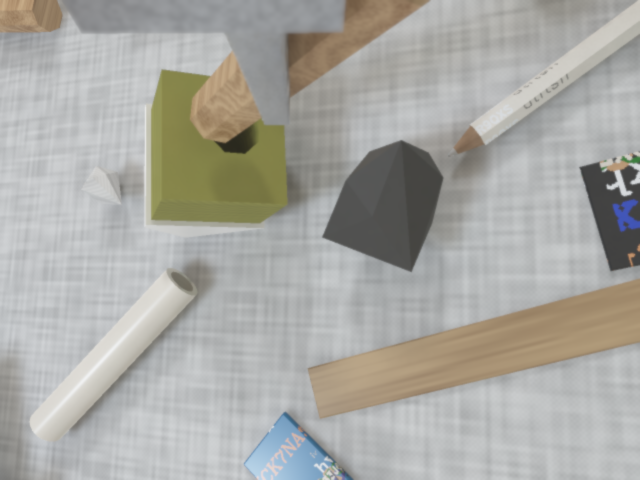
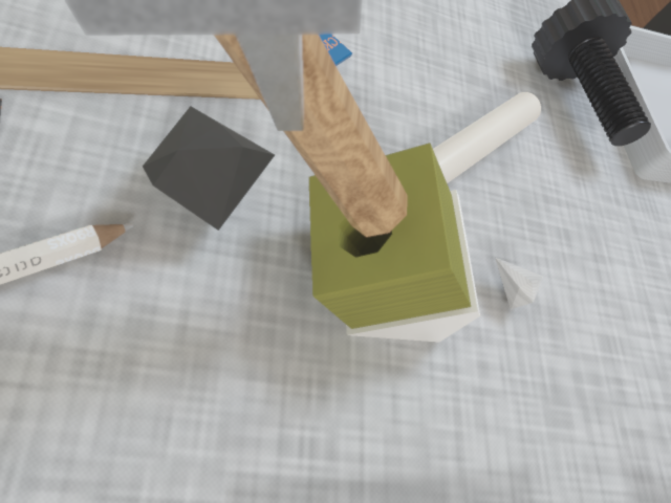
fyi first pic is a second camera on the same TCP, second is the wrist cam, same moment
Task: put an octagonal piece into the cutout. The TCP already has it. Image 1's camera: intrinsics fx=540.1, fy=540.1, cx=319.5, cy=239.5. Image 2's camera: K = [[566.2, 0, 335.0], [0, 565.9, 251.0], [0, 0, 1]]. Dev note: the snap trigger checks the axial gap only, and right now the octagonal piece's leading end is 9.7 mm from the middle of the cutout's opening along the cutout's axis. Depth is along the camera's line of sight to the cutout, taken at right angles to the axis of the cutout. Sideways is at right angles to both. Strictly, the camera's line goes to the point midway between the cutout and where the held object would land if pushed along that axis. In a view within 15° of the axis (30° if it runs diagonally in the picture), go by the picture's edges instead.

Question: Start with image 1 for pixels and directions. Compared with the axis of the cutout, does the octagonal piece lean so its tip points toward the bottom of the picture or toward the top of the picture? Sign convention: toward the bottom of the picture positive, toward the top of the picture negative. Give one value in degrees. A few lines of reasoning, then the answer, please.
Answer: Tip at (217, 114)
50 mm back along its center line: (271, 66)
If it were straight, that would be at (261, 36)
The difference has a component of 26.1 px toward the bottom of the picture
At about 3.78 px/mm, that's 26.1 / 3.78 = 6.9 mm
Its rear end leans asin(6.9 / 50) = 8° that way, so its tip points toward the top of the picture
So: -8
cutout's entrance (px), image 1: (234, 129)
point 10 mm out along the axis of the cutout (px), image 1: (241, 118)
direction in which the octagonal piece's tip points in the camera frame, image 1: [-0.43, 0.03, 0.90]
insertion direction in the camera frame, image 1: [-0.39, 0.17, 0.91]
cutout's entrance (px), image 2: (364, 230)
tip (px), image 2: (379, 210)
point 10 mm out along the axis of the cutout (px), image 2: (353, 215)
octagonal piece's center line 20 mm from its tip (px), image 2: (352, 167)
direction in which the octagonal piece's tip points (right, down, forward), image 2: [0.42, 0.52, 0.74]
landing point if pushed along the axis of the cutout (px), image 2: (389, 225)
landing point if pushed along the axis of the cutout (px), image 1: (211, 125)
